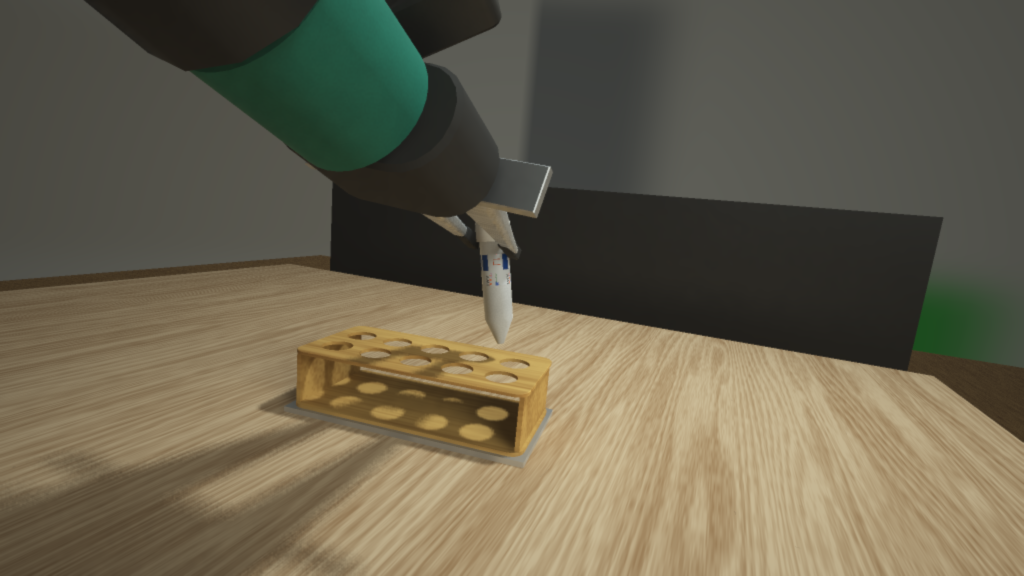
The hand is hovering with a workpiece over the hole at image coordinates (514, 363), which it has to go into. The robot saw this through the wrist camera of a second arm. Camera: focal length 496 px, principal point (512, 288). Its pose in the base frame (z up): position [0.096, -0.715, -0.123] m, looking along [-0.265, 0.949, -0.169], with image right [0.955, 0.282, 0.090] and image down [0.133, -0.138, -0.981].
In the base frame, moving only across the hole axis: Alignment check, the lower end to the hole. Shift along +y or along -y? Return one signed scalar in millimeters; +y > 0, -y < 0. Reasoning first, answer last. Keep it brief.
Move right ≈ 11.0 mm, along [0.96, 0.27, 0.00]
Move farther from the camera ≈ -4.3 mm, along [-0.27, 0.96, 0.00]
y: 11.0 × 0.27 + -4.3 × 0.96 = -1.2 mm
So: -1.2
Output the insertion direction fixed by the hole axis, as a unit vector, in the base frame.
[0.00, 0.00, -1.00]
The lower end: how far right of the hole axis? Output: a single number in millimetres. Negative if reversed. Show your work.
Lower end at (500, 343), hole at (514, 363)
Gap along the axis ≈ 12.4 mm
Pushed straight in, it lands at (499, 360)
Its miss has a component of 15.8 px left
Scale that way ≈ 1.44 px/mm
Offset = 15.8 / 1.44 = 11.0 mm
So: -11.0
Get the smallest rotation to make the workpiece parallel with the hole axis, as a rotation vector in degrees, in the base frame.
[1, 9, 0]
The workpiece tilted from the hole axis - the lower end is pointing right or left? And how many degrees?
Right, 9°
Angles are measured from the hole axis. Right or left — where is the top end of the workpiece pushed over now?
It is pushed over to the left.
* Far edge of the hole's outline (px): (514, 358)
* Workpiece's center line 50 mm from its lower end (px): (495, 271)
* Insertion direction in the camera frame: [-0.09, 0.98, 0.17]
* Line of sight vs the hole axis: 72°
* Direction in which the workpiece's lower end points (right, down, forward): [0.06, 0.99, 0.12]
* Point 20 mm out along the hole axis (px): (517, 335)
